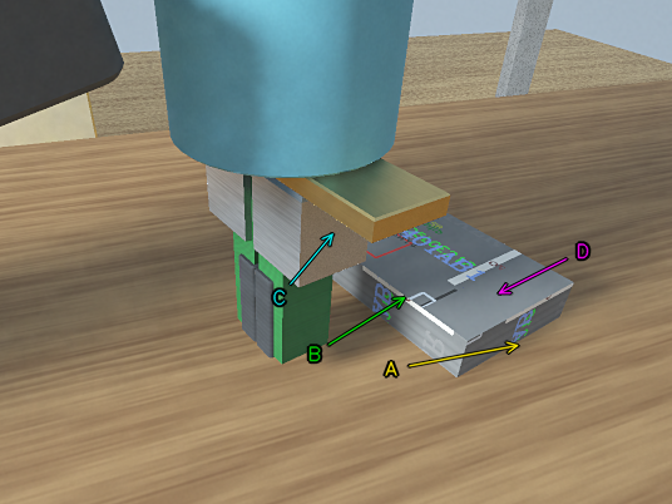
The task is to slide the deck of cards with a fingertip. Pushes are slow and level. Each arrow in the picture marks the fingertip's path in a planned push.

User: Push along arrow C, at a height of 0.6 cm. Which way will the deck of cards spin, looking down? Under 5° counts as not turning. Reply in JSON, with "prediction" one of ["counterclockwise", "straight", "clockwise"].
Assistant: {"prediction": "clockwise"}
